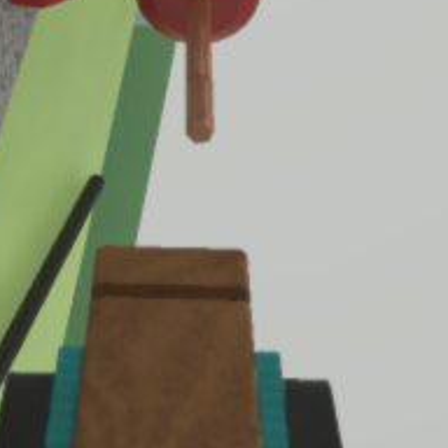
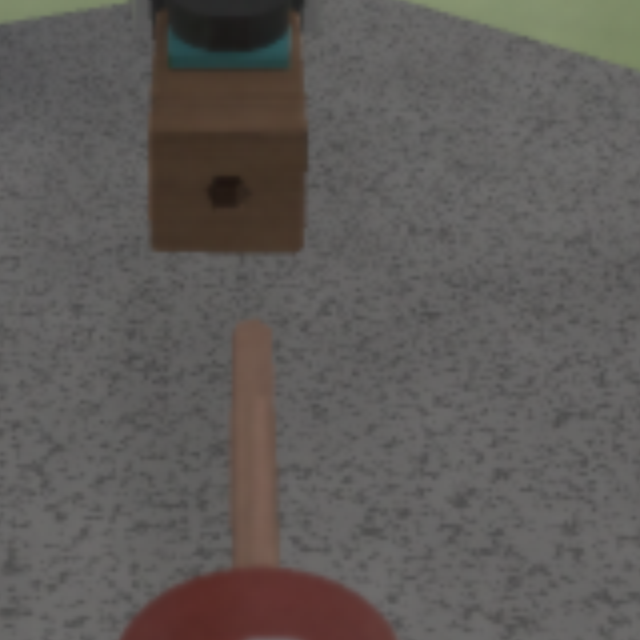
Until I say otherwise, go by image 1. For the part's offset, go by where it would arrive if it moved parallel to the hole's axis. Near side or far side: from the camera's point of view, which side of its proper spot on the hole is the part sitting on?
Near side

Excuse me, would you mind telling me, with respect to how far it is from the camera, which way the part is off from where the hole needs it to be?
Too near the camera

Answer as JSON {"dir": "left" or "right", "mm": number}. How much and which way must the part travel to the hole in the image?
{"dir": "left", "mm": 3.0}
